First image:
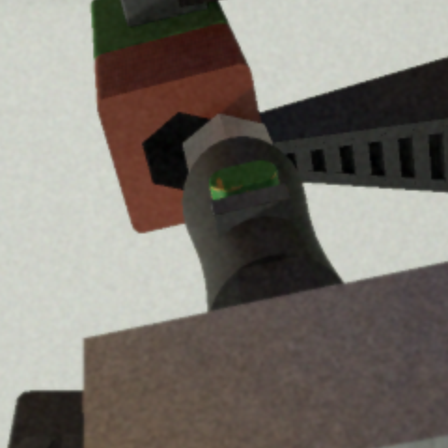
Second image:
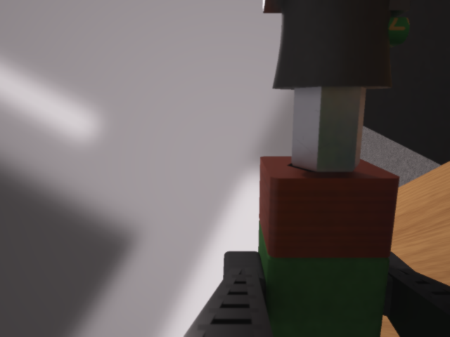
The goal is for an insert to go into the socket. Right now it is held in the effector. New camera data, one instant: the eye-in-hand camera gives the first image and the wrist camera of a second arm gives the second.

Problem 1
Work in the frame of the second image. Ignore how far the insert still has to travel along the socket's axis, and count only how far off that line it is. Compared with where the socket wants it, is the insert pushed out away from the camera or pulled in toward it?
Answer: Pulled in

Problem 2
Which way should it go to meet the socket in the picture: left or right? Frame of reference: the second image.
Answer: Left

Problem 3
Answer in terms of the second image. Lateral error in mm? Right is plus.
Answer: 1.3 mm

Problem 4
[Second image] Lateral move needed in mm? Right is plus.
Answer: -1.3 mm
